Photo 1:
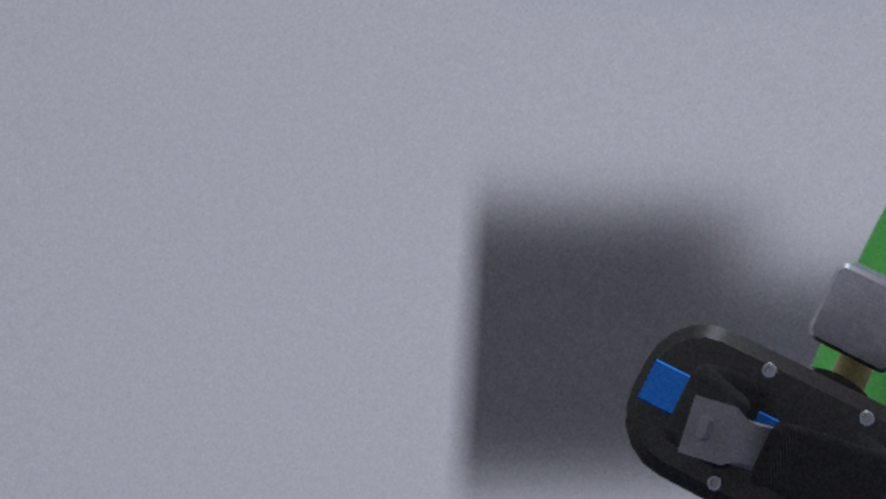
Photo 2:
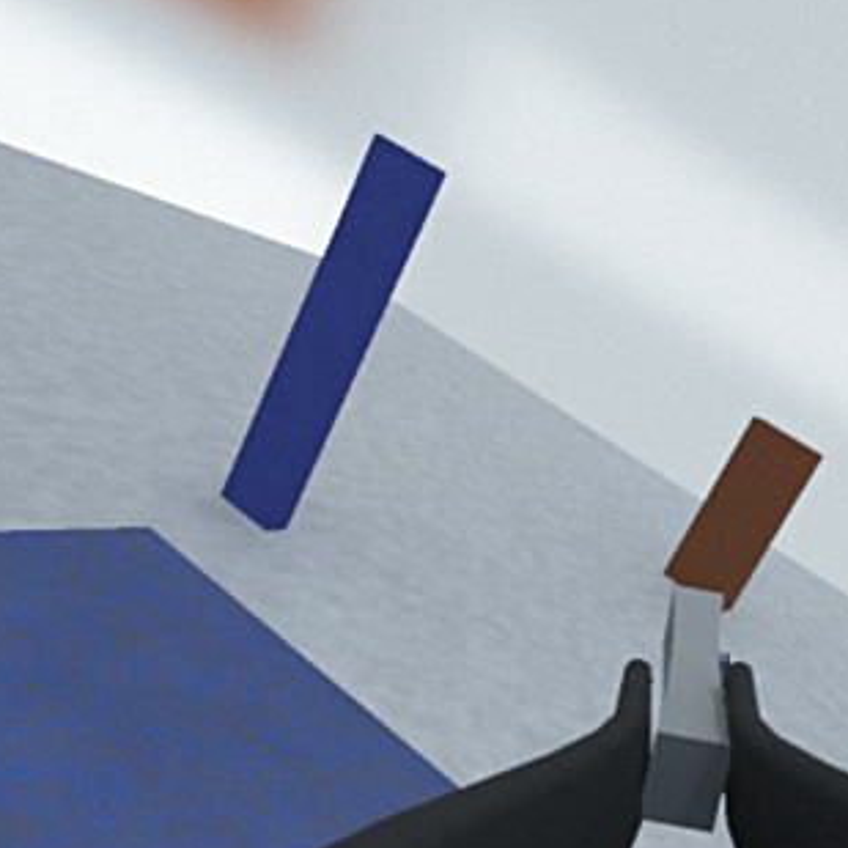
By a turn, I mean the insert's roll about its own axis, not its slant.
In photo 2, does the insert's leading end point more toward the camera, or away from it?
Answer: away
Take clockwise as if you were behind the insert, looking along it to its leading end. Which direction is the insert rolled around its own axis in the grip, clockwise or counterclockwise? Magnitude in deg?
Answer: clockwise, 9.9 degrees
